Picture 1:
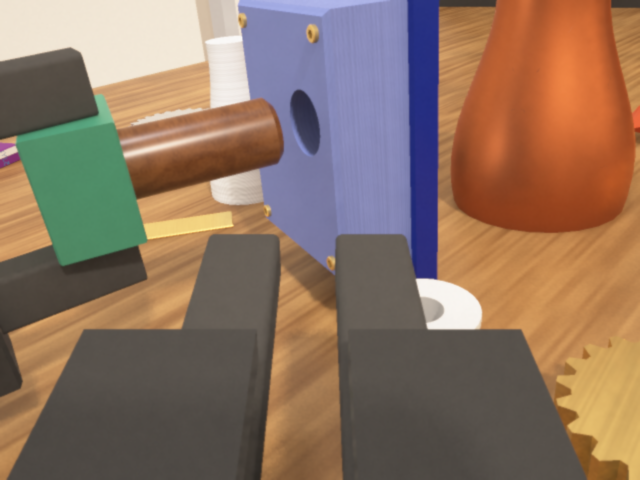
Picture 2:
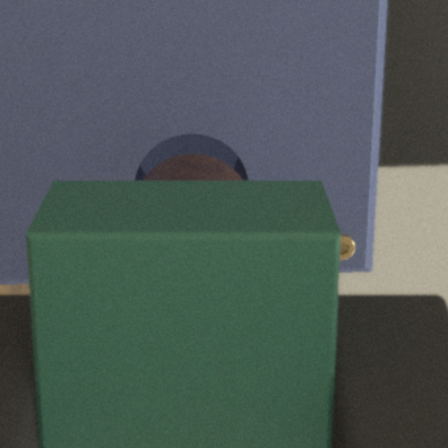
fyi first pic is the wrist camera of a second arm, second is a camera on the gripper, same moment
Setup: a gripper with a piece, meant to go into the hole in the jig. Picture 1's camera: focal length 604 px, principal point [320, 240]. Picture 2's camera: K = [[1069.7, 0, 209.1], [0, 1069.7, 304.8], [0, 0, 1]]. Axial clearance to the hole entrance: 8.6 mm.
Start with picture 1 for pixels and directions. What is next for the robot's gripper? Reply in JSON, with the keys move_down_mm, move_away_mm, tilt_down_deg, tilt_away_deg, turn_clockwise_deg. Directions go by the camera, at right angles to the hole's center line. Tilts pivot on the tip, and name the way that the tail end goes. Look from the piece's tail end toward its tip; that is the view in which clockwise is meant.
{"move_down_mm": 0.0, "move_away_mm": -0.2, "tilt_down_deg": -1, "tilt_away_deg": -6, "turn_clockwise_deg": 0}
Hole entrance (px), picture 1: [304, 123]
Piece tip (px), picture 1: [274, 129]
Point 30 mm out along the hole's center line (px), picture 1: [195, 147]
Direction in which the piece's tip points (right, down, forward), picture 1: [0.92, -0.27, 0.28]
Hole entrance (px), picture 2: [191, 189]
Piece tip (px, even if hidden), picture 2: [193, 209]
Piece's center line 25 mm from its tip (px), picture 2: [190, 265]
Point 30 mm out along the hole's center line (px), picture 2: [198, 272]
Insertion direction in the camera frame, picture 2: [-0.04, -0.45, 0.89]
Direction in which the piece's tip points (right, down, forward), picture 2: [0.00, -0.36, 0.93]
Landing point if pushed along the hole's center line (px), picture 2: [191, 188]
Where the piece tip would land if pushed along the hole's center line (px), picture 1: [304, 123]
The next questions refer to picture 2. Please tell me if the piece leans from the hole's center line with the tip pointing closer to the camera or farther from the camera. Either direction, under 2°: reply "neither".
Farther
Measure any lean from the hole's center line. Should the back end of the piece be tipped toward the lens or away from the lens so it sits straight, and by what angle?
Away from the lens, 6°
